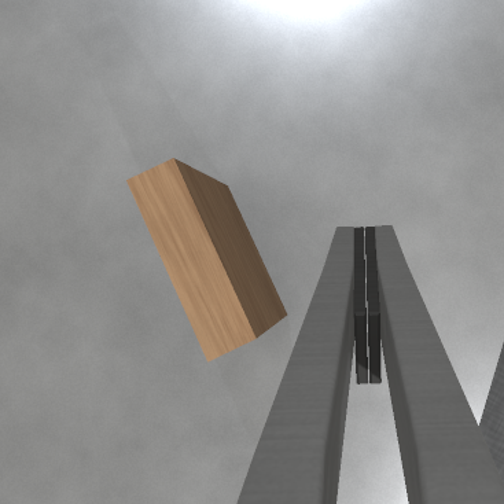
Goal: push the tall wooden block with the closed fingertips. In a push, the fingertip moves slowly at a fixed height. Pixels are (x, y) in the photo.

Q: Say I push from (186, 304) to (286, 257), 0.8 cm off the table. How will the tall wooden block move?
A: It slides, and turns counterclockwise by about 55° (seen from above).
